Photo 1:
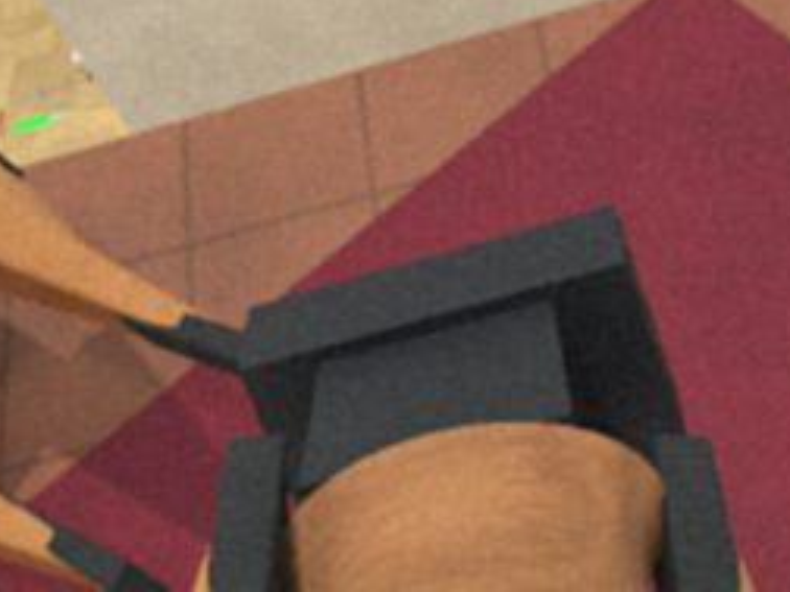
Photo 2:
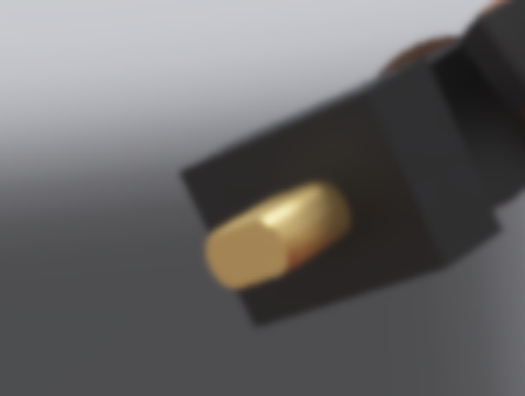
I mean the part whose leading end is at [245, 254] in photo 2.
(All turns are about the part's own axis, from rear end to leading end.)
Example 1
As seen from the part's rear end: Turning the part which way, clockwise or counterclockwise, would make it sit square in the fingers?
Clockwise

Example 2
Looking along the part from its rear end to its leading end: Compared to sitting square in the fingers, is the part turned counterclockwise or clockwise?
Counterclockwise

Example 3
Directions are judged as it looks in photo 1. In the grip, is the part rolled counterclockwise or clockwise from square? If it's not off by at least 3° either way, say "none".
Counterclockwise
